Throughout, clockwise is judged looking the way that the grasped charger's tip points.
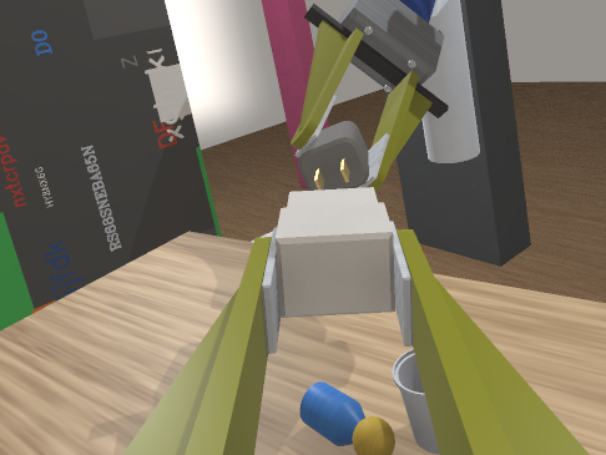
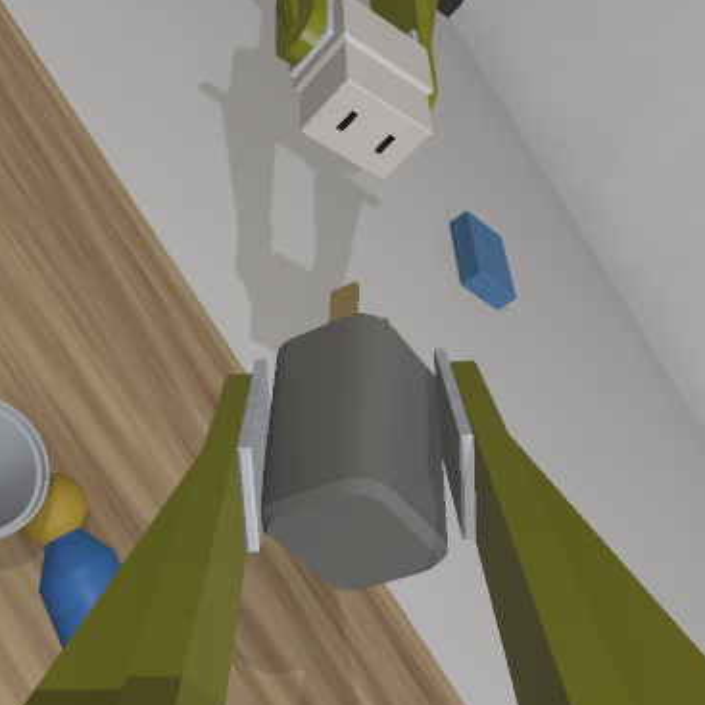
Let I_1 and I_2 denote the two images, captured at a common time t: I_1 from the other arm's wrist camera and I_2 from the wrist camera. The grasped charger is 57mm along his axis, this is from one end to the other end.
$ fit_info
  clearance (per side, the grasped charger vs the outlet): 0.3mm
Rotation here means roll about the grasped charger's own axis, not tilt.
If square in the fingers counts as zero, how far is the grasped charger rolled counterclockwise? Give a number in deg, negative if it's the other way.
+30
